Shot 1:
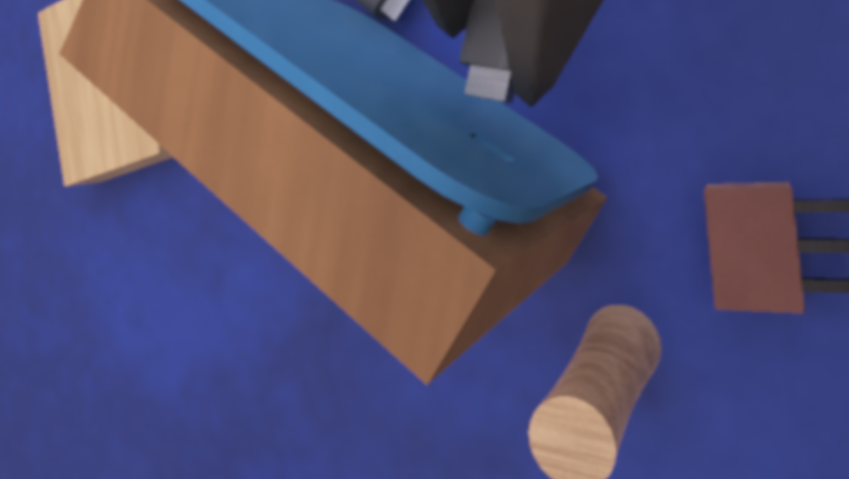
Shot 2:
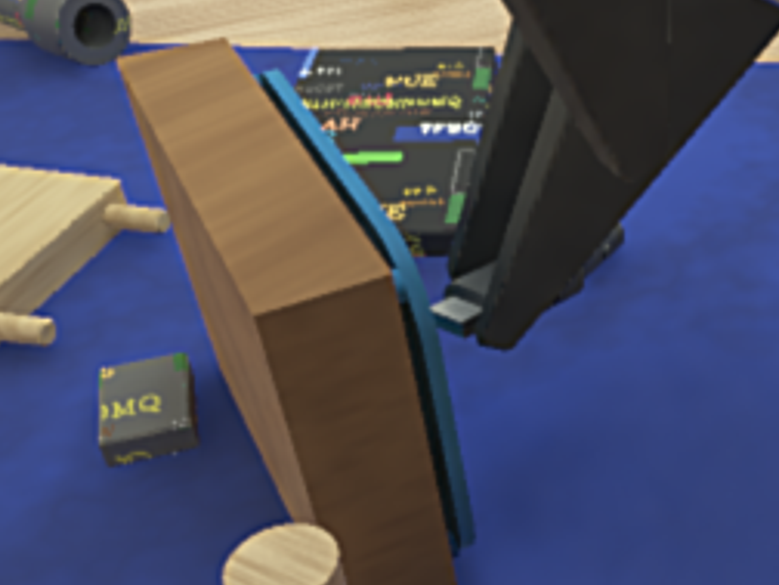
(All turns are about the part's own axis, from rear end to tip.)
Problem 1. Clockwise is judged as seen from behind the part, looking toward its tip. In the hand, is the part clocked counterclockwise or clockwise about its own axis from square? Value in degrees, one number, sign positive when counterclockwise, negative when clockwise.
-11

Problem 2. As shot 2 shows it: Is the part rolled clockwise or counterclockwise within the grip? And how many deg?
11° counterclockwise
